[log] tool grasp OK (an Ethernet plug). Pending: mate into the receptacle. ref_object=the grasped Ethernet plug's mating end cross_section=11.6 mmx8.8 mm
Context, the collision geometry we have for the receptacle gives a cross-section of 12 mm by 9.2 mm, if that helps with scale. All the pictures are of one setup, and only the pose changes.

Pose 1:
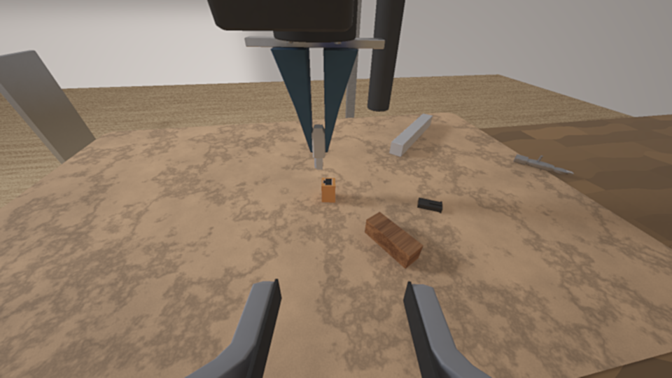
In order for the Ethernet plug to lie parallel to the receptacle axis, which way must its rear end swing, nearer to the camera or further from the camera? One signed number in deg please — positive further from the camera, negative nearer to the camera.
0

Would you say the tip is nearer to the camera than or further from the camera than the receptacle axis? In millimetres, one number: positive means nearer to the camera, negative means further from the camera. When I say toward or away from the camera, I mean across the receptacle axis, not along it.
-9.6
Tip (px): (319, 167)
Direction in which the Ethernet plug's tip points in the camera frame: [-0.01, 0.78, 0.62]

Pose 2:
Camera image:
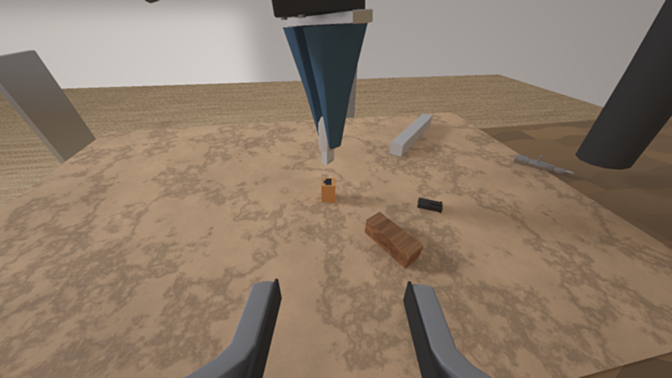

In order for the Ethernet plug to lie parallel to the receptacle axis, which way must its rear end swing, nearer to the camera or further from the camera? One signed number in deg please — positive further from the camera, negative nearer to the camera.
0

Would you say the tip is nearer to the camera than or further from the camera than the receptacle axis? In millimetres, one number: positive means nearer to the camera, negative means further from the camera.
4.3
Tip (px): (328, 161)
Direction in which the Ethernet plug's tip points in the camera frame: [-0.02, 0.78, 0.62]

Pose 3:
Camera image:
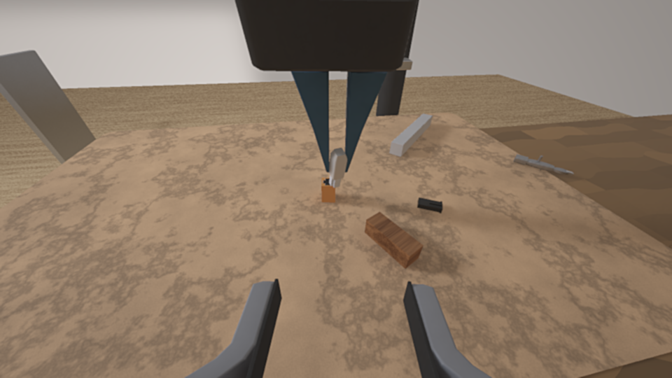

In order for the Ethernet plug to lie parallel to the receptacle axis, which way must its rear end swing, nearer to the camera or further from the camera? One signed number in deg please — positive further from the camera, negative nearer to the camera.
15

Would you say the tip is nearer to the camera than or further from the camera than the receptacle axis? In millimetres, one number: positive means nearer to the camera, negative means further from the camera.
6.1
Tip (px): (334, 183)
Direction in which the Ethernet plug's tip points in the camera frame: [-0.10, 0.59, 0.80]
